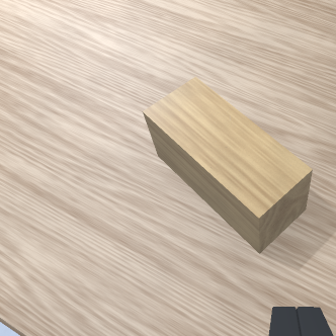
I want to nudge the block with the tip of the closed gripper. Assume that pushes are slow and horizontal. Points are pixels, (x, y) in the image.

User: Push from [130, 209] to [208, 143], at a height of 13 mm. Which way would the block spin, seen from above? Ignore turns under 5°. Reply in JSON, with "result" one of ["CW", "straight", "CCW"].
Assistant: {"result": "CW"}
